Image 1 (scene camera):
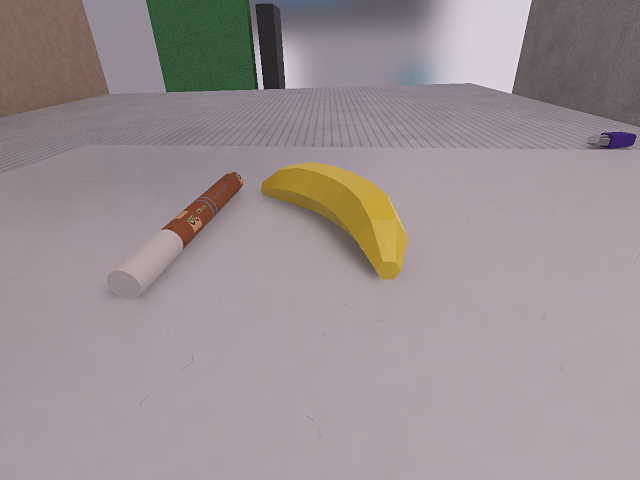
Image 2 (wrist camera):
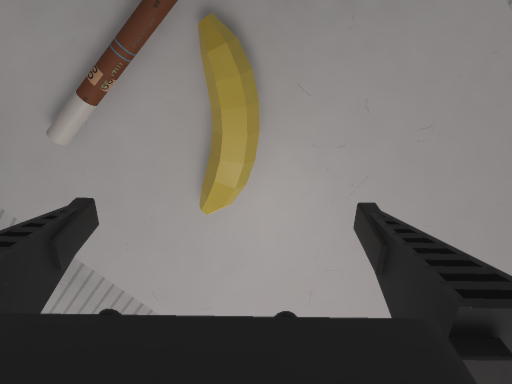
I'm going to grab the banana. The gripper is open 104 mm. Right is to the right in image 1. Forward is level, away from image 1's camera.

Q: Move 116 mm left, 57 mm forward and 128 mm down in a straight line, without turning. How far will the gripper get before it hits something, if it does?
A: All the way
